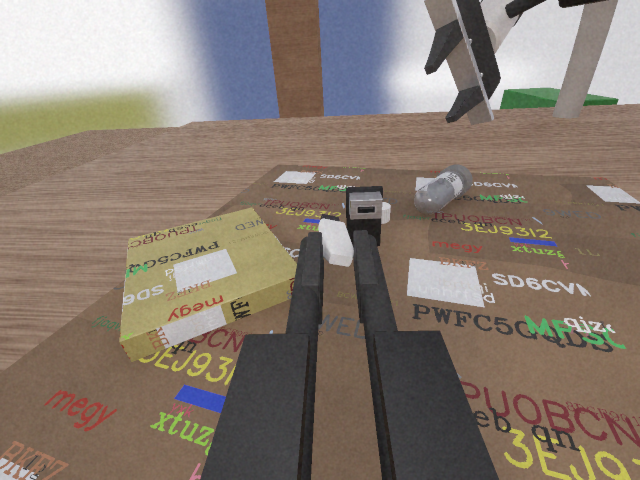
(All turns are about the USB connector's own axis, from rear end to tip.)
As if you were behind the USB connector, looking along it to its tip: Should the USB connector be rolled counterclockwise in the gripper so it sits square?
Yes
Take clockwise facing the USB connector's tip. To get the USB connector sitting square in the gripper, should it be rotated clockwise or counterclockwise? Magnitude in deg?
Clockwise, 18°
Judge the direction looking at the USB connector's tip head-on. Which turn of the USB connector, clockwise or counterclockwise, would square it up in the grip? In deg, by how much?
Clockwise, 18°
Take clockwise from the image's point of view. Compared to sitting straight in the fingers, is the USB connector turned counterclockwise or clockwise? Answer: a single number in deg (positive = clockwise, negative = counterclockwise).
18
